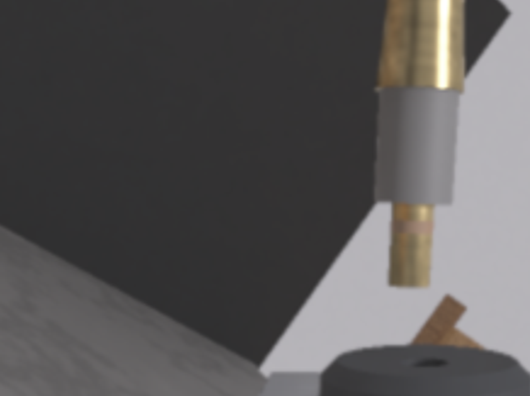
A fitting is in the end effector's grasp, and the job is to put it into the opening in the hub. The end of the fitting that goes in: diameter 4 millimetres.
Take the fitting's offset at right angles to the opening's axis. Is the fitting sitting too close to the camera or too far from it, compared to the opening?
Too far
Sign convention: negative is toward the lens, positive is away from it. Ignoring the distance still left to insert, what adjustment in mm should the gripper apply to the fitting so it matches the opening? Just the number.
-2.2
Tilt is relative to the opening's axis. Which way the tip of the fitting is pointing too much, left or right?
It points too much to the left.
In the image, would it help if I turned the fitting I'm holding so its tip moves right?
Yes
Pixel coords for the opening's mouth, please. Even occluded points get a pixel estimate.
(424, 362)
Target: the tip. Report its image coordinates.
(408, 286)
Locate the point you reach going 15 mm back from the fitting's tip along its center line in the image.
(417, 124)
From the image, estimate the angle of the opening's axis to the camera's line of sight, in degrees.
79°
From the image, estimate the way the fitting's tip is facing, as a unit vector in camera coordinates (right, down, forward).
[-0.04, 0.98, 0.19]
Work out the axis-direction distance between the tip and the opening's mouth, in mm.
6.9 mm
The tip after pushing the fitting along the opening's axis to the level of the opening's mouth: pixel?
(407, 358)
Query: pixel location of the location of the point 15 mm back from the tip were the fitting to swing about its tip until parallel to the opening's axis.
(410, 124)
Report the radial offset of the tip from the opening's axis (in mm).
2.7 mm
